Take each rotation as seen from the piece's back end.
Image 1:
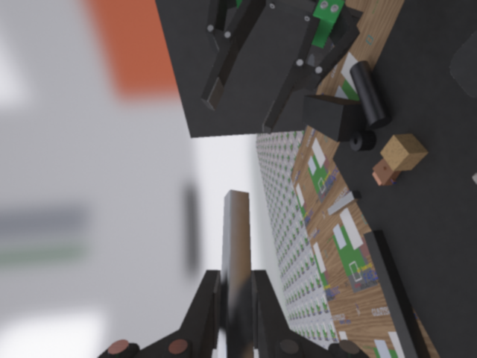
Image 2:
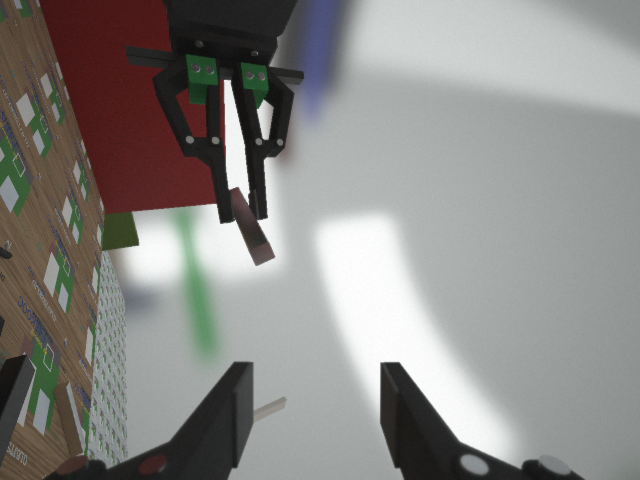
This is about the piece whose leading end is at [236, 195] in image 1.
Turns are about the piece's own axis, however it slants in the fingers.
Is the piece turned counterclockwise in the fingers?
no
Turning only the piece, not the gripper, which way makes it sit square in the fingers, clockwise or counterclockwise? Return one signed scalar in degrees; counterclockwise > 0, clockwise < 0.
+20.5
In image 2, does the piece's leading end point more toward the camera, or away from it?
toward
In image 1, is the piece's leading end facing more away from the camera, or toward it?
away
